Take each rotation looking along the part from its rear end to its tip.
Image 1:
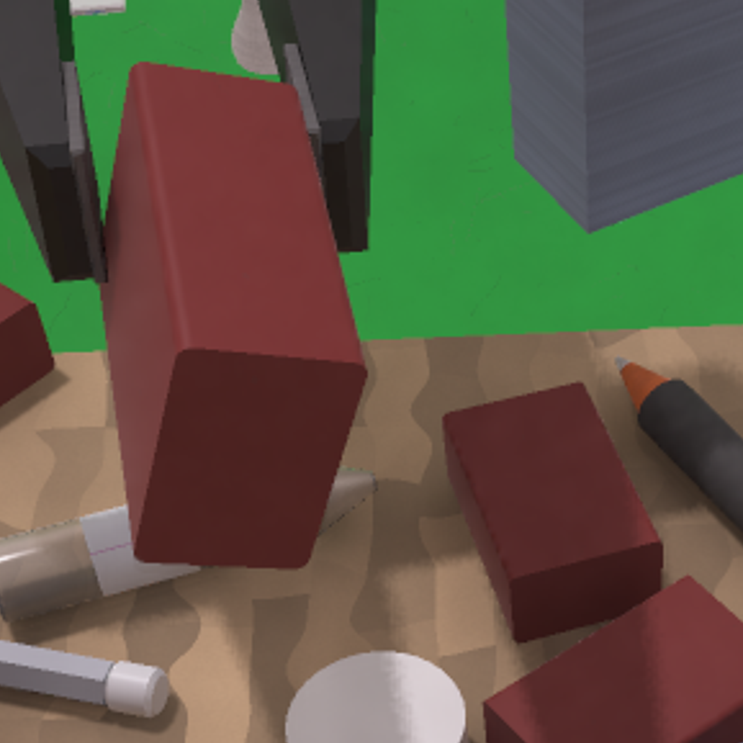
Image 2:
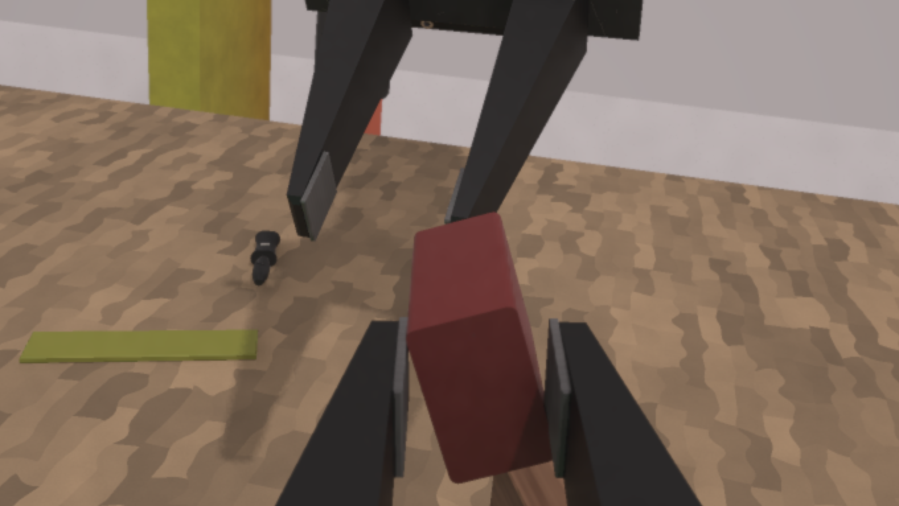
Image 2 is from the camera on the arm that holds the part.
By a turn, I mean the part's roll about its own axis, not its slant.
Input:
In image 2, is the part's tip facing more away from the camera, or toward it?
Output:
away
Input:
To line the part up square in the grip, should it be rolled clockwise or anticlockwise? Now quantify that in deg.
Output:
16° clockwise
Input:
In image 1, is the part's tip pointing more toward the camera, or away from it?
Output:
toward
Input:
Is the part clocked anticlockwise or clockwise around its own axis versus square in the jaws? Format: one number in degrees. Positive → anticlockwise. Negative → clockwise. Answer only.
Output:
+16
